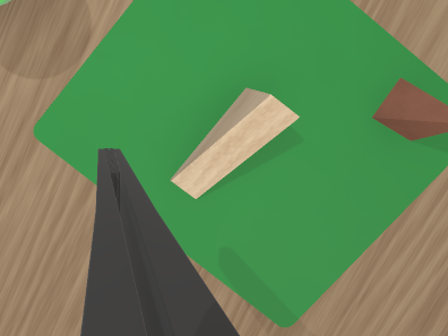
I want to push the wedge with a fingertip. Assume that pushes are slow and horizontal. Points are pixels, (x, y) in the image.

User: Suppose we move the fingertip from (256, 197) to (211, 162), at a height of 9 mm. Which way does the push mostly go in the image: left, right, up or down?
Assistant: left

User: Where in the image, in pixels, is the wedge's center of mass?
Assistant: (237, 134)

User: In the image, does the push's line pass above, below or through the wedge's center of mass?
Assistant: Below it

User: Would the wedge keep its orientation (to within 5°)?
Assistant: No
